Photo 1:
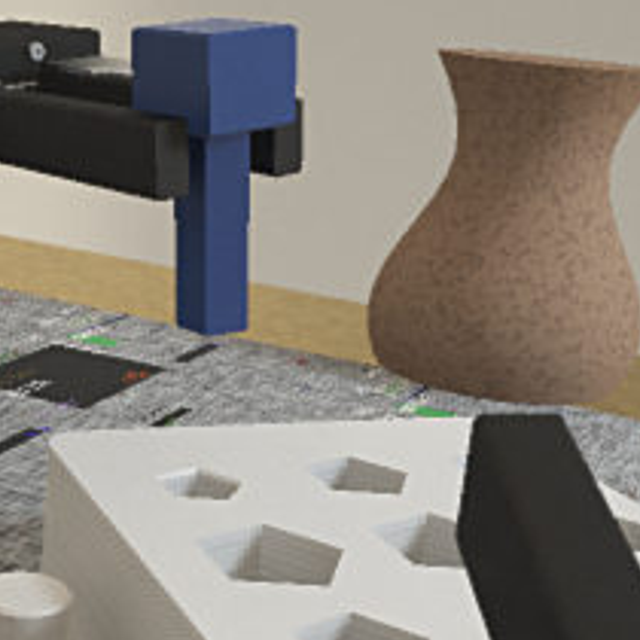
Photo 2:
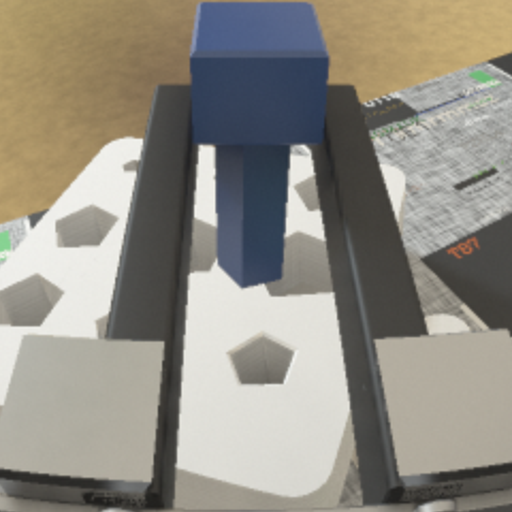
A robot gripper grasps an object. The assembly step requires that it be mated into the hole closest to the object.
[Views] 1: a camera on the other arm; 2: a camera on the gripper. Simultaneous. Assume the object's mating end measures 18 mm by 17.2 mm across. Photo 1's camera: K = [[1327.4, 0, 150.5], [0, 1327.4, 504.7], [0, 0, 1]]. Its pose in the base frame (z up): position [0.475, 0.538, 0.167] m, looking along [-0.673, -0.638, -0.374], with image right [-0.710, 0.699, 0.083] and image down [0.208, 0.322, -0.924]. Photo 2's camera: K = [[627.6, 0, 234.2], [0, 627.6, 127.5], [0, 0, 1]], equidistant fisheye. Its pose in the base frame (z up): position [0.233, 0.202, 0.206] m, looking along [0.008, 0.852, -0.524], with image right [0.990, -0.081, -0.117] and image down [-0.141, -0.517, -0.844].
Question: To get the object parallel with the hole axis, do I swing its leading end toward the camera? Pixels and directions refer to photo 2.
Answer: Yes

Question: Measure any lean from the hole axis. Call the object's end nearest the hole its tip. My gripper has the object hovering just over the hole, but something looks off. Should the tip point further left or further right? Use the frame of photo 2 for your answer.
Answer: Further right.

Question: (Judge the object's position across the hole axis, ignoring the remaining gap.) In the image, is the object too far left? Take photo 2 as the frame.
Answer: No

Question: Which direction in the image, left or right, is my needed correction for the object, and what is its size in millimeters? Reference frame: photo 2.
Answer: Left, 1.1 mm

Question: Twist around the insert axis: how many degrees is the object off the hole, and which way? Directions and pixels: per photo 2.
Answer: 20°, counterclockwise

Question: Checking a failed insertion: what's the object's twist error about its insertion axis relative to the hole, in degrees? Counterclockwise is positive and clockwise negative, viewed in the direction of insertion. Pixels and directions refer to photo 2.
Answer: 20°
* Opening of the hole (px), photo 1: x=200, y=484
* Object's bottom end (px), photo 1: x=214, y=326
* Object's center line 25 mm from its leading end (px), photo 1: x=214, y=225
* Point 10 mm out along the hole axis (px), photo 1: x=203, y=448
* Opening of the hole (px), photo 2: x=262, y=360
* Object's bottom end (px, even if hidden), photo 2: x=252, y=266
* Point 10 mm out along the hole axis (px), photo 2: x=259, y=340
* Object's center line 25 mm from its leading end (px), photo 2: x=254, y=195
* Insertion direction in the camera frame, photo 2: [0.12, 0.84, 0.52]
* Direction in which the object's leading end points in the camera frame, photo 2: [0.00, 0.84, 0.55]
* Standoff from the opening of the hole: 42.3 mm
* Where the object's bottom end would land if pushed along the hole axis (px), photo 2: x=265, y=359
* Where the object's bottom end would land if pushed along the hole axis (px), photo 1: x=197, y=485
